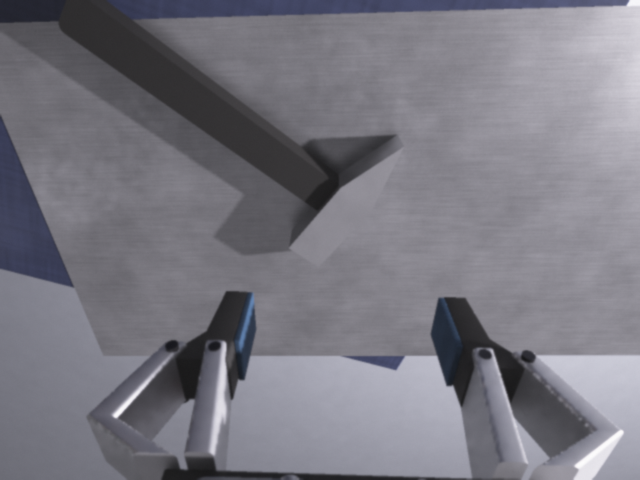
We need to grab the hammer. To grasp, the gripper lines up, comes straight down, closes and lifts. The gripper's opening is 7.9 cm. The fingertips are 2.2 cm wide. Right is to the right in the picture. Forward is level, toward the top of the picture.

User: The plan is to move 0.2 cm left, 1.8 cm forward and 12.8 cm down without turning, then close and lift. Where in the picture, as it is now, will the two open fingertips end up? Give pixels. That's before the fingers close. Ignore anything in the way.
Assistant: (279, 169) and (392, 172)

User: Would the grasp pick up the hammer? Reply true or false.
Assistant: false
